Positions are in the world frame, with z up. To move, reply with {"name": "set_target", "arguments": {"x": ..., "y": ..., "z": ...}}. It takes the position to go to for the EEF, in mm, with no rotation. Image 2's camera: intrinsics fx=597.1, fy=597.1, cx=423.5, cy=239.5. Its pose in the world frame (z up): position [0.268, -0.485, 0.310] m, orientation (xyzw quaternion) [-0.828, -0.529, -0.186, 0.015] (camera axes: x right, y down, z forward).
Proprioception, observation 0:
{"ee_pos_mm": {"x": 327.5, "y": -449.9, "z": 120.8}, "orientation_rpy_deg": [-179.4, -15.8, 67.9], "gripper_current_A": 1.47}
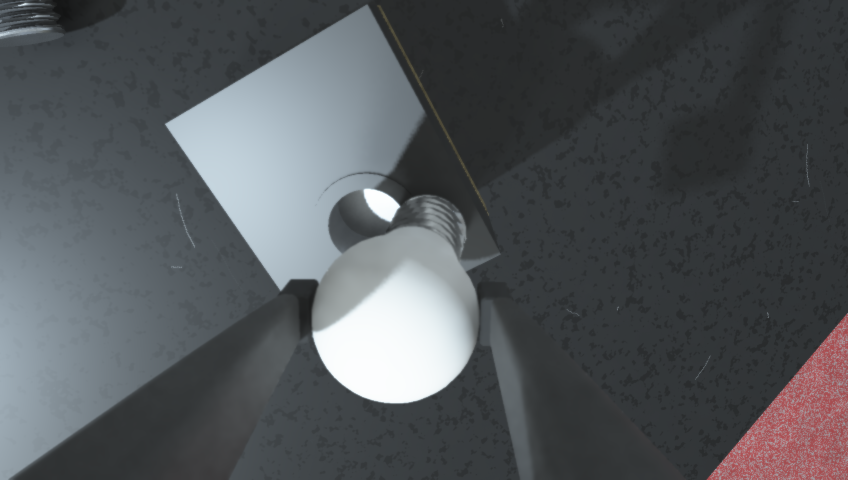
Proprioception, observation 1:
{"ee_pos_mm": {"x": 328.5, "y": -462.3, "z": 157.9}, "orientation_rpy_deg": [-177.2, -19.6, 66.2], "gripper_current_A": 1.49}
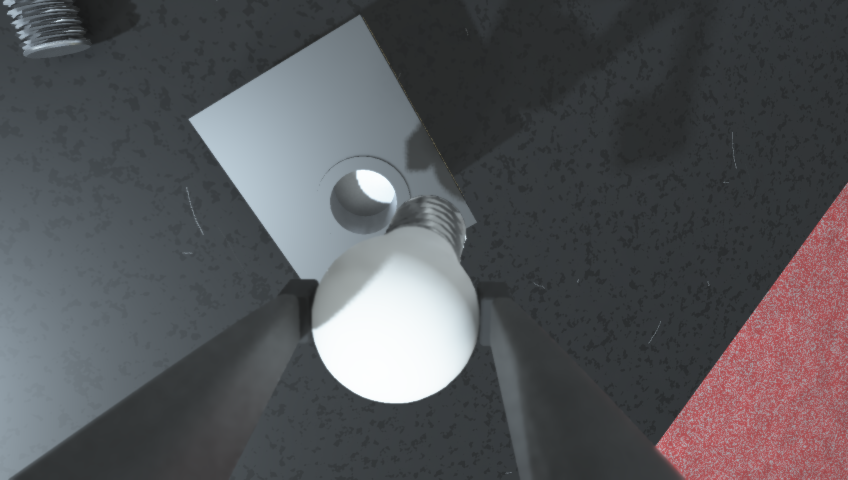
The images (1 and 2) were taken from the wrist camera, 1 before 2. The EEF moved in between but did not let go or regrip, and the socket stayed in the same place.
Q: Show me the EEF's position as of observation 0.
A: {"x": 327.5, "y": -449.9, "z": 120.8}
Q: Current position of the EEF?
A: {"x": 328.5, "y": -462.3, "z": 157.9}
